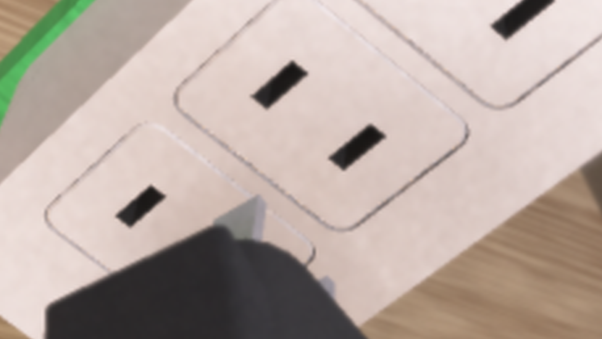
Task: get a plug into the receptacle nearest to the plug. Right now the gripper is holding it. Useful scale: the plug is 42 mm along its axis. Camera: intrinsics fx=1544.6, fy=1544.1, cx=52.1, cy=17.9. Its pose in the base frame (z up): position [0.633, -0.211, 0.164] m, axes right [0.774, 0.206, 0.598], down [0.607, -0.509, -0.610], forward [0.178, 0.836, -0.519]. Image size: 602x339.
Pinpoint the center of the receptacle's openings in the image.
[318, 116]
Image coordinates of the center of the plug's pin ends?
[274, 250]
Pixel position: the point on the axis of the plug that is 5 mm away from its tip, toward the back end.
[271, 276]
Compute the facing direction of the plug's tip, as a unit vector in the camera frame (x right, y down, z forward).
[0.20, -0.44, 0.87]
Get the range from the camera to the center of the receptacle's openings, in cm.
19.1 cm
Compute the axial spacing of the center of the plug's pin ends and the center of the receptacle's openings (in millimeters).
21.8 mm
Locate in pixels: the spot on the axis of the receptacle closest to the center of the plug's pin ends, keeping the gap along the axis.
[306, 227]
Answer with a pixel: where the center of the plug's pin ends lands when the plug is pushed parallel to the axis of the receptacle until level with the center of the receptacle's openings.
[290, 138]
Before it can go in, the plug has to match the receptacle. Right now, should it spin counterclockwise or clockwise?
counterclockwise
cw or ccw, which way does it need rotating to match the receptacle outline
ccw
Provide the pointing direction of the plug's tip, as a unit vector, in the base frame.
[0.04, 1.00, -0.06]
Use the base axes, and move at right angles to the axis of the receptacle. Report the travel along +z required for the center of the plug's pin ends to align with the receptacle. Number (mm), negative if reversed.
4.9
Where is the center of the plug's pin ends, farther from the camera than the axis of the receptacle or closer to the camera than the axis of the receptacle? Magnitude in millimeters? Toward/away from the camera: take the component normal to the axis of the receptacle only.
Farther, 3.8 mm
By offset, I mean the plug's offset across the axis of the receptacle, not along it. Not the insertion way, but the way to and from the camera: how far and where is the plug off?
3.8 mm too far from the camera
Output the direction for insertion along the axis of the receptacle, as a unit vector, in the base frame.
[0.00, 1.00, 0.00]
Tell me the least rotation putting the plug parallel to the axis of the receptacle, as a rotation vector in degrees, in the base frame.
[4, 0, 2]
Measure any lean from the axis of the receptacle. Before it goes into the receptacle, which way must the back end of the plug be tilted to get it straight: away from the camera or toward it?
The back end must be tilted 4° away from the camera.
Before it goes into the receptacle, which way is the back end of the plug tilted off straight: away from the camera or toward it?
The back end is tilted 4° toward the camera.
